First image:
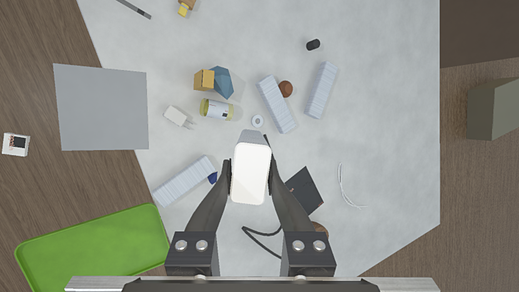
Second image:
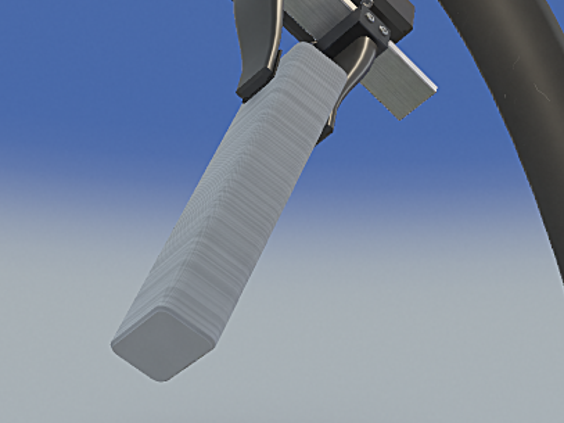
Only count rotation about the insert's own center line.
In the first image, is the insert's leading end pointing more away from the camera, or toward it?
Away

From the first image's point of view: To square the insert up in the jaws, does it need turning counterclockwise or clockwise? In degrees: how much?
Counterclockwise, 7°
